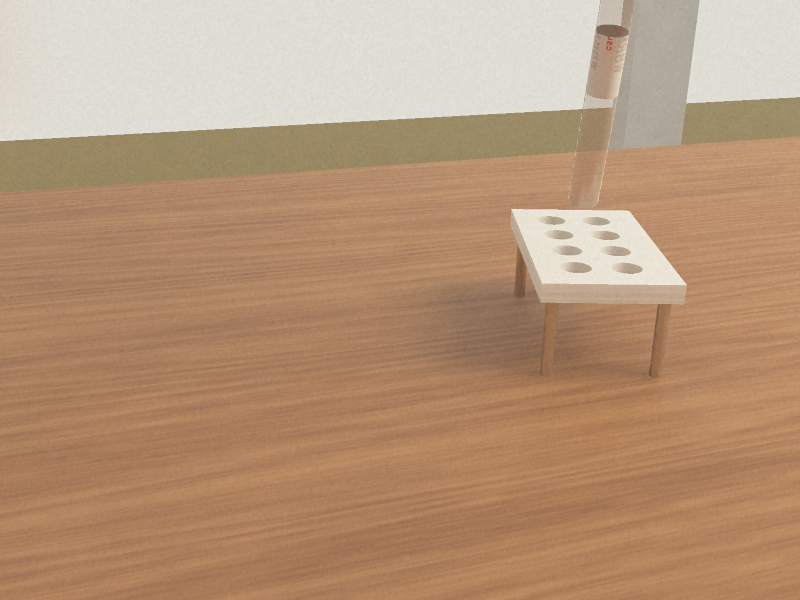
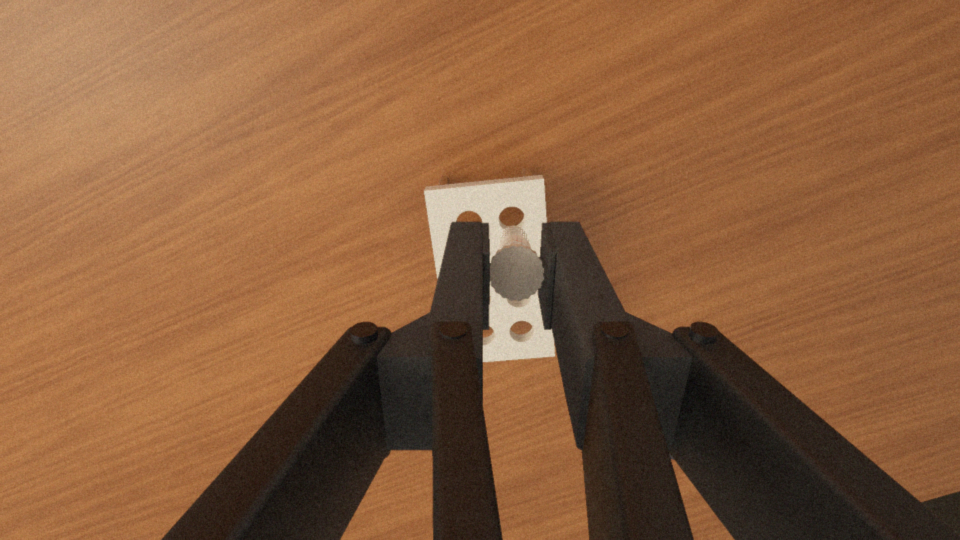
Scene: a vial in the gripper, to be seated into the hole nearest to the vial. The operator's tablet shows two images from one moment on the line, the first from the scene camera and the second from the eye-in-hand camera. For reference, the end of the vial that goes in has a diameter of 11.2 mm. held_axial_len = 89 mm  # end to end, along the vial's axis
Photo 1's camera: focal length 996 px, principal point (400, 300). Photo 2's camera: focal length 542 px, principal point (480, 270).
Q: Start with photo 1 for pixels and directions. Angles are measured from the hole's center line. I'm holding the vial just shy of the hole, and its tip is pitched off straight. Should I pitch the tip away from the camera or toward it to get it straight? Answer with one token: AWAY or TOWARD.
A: TOWARD
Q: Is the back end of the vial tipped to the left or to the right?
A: right
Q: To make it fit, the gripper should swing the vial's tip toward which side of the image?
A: Right
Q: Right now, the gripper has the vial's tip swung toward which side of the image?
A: Left
